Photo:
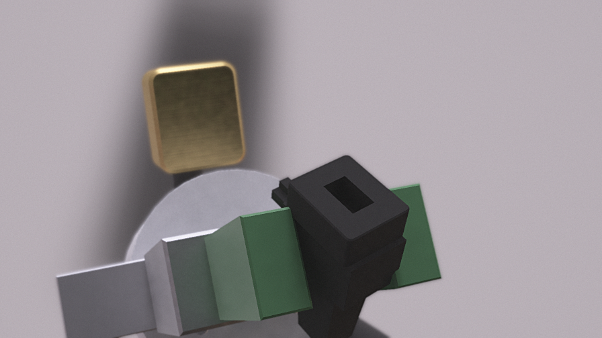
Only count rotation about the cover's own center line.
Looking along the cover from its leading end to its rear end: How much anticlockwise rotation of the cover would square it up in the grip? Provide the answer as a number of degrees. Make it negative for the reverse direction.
-18
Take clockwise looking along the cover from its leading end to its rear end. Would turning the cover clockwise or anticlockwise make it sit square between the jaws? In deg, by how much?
Clockwise, 18°
